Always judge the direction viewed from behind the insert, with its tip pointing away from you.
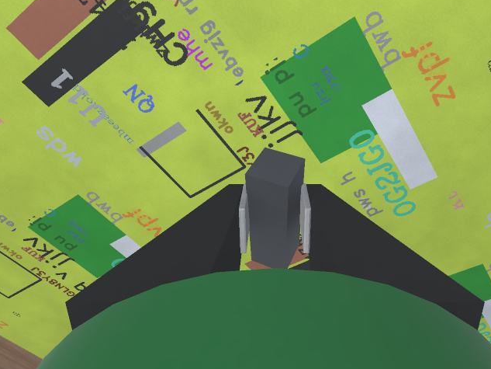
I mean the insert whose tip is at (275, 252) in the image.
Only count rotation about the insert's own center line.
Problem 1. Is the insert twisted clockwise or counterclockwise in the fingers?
clockwise
